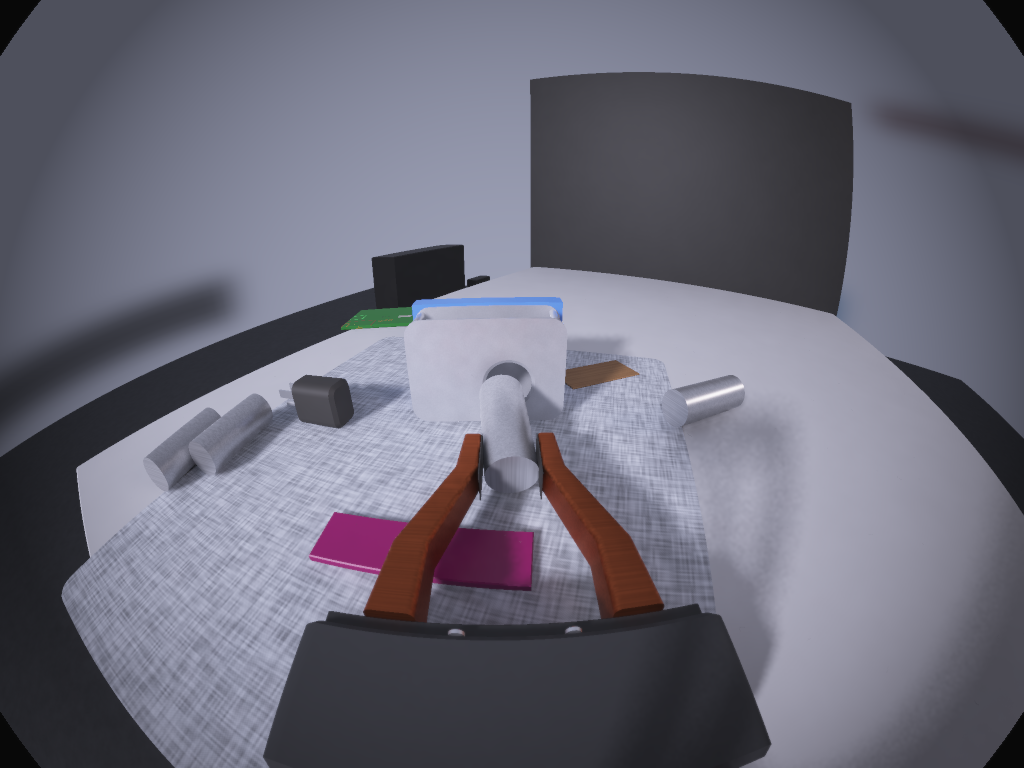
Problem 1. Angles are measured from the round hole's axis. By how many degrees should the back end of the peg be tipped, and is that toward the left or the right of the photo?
5°, toward the left.
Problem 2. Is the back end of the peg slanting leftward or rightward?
It slants rightward.
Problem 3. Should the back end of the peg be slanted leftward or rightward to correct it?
It should be slanted leftward.
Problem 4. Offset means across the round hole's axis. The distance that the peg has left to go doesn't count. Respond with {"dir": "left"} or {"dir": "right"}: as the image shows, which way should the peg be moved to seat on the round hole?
{"dir": "right"}
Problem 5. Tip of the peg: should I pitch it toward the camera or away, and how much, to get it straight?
Away, 9°
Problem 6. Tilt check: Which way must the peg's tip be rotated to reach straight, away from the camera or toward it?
The tip must be rotated 9° away from the camera.
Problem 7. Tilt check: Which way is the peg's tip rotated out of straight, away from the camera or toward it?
The tip is rotated 9° toward the camera.
